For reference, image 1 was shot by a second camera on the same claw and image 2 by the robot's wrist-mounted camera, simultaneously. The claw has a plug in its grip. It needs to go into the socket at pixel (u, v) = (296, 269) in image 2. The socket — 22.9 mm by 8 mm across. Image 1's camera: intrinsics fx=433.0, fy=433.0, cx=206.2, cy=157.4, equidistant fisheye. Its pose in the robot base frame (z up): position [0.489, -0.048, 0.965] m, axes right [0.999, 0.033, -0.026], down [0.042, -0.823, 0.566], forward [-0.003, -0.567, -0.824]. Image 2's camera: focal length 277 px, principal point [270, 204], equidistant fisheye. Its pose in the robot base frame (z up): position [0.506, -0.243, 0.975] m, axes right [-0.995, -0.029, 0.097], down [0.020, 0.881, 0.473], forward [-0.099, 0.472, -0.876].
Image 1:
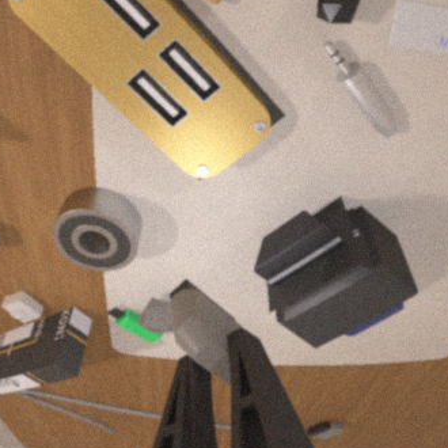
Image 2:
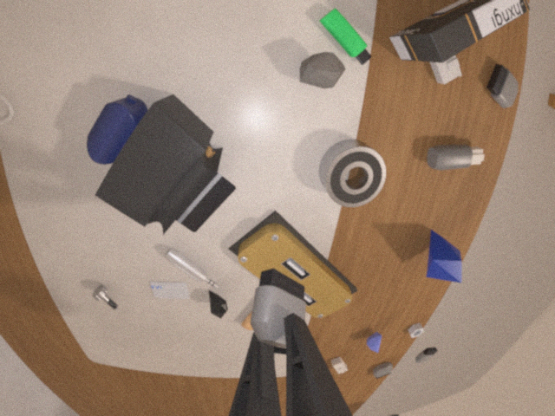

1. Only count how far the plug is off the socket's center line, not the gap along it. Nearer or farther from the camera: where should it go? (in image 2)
farther

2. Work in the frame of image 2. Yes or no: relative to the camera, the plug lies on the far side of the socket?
No

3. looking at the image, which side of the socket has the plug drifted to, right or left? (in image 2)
left

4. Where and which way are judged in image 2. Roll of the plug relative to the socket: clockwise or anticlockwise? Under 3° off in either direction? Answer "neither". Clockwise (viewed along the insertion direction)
neither

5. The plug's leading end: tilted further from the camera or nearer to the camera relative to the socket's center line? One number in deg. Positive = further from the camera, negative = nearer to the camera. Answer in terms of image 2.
-18

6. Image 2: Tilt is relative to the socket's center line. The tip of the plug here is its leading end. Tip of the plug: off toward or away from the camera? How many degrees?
Toward, 18°

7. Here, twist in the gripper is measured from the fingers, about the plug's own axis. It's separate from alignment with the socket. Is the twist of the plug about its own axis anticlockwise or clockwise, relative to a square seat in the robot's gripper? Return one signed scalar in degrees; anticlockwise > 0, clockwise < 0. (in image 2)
2
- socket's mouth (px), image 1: [158, 98]
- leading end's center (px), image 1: [202, 306]
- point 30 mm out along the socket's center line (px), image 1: [151, 141]
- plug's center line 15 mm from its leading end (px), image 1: [212, 333]
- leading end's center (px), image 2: [283, 279]
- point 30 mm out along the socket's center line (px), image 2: [301, 302]
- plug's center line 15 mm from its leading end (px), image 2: [280, 311]
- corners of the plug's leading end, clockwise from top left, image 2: [260, 271], [273, 267], [305, 286], [292, 289]
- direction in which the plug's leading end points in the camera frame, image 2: [0.12, -0.77, 0.62]
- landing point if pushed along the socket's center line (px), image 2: [277, 215]
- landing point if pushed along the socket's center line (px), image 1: [199, 204]

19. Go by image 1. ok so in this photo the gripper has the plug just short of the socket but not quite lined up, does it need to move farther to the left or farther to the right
farther to the left

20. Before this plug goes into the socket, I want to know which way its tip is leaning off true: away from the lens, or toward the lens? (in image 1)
Away from the lens

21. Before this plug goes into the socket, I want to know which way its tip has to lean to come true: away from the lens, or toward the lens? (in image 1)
Toward the lens
